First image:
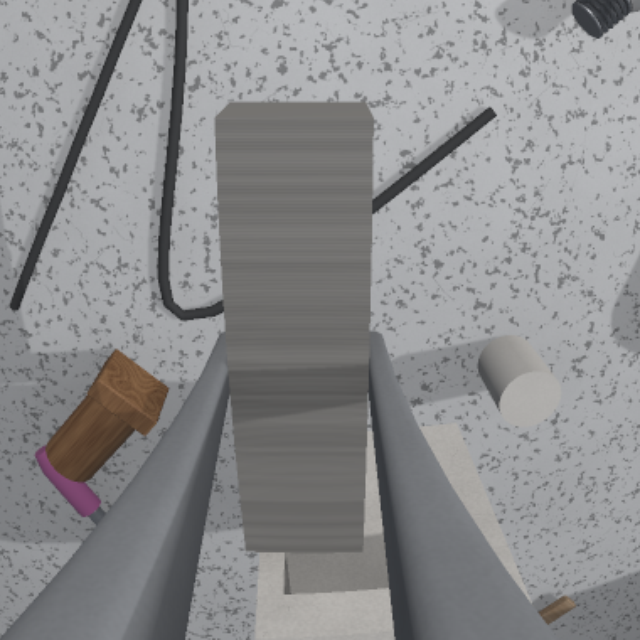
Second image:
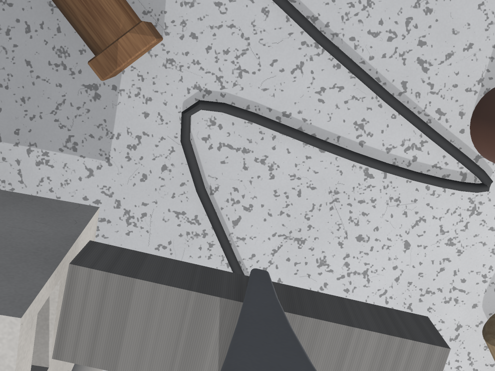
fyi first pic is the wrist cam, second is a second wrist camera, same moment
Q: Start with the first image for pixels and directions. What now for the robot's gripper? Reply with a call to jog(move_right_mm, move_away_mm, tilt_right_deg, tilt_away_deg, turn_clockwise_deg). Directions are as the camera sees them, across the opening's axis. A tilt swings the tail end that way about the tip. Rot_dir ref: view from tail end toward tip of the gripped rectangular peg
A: jog(7.6, -9.7, -2, 3, -2)
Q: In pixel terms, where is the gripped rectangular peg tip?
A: [304, 525]
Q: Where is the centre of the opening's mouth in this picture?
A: [343, 562]
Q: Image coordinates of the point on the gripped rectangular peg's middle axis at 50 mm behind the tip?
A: [299, 332]
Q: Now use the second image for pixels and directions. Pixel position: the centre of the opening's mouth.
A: [43, 342]
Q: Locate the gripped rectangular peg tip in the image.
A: [71, 297]
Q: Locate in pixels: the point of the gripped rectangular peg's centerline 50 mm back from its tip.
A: [267, 340]
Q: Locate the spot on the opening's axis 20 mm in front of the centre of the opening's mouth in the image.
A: [129, 356]
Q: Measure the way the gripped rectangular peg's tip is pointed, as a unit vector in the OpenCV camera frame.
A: [-0.97, -0.23, -0.05]
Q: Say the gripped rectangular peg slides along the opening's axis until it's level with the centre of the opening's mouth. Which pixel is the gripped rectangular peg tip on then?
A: [59, 294]
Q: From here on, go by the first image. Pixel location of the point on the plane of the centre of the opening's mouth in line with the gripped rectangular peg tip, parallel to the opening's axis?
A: [305, 535]
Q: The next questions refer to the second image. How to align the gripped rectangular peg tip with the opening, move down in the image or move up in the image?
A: Down
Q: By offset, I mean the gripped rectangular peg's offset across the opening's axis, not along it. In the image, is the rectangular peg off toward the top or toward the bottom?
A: Top
